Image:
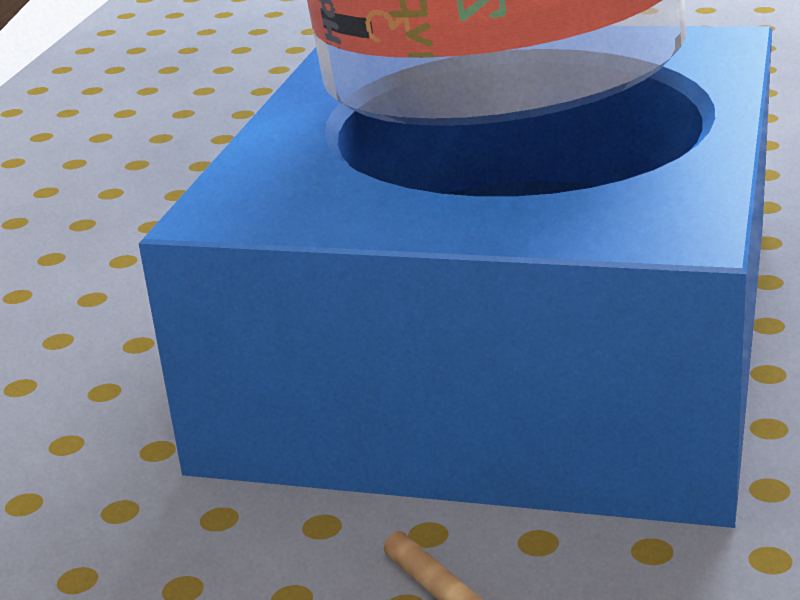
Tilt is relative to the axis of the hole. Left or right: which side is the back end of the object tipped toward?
Left
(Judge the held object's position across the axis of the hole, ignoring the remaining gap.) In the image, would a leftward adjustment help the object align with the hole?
No
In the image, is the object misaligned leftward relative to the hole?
Yes
